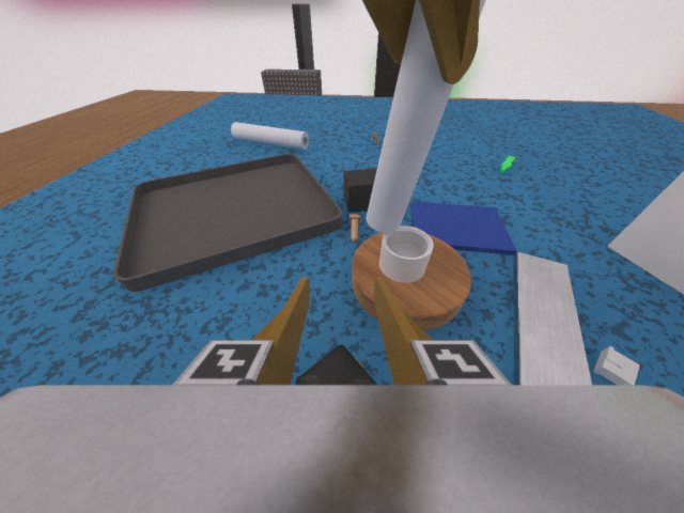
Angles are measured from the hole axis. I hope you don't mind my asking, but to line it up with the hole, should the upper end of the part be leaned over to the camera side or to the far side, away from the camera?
Far side
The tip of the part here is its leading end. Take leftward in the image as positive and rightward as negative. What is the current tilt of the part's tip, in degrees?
7°
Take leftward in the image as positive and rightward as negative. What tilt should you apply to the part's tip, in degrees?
-7°
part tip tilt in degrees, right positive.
-7
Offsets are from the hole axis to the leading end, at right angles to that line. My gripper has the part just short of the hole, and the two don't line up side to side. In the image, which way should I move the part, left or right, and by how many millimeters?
Right, 19.8 mm
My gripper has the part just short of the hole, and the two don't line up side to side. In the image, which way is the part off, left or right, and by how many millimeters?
Left, 19.8 mm
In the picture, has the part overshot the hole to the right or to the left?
It has overshot to the left.
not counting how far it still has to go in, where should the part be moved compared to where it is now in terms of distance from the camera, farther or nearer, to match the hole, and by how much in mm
nearer, 13.6 mm
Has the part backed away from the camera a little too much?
Yes
